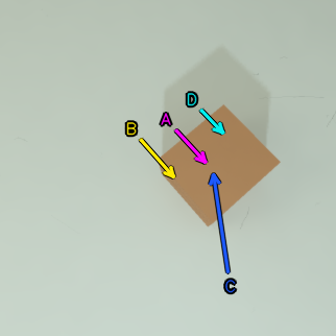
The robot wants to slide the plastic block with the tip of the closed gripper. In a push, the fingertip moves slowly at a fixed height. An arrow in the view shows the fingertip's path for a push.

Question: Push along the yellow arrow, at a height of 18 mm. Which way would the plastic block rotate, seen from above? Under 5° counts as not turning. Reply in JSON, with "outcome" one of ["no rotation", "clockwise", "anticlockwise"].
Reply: {"outcome": "anticlockwise"}
